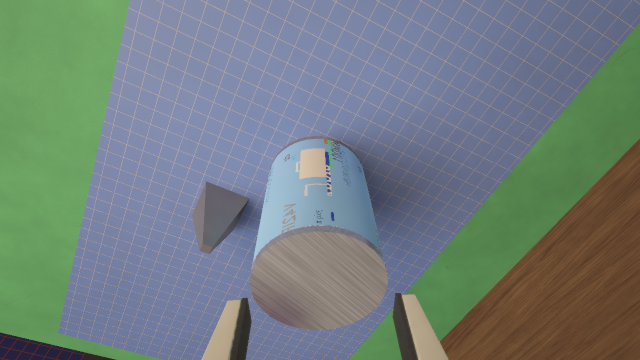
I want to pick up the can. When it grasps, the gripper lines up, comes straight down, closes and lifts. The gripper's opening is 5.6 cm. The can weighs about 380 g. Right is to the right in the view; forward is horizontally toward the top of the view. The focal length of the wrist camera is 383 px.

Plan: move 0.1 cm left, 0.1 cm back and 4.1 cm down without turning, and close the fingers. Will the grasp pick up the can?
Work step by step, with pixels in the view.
Open fingertips: (259, 241) and (375, 237)
Their height above the table: 11.3 cm
Way in: clear.
Between the pads: nothing. They close 0.3 cm short of it.
Answer: No.

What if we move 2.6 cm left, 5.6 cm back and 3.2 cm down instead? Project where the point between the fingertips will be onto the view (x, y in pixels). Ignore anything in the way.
(270, 330)

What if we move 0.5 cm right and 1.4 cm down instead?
(332, 280)

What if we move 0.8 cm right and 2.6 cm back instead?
(340, 348)
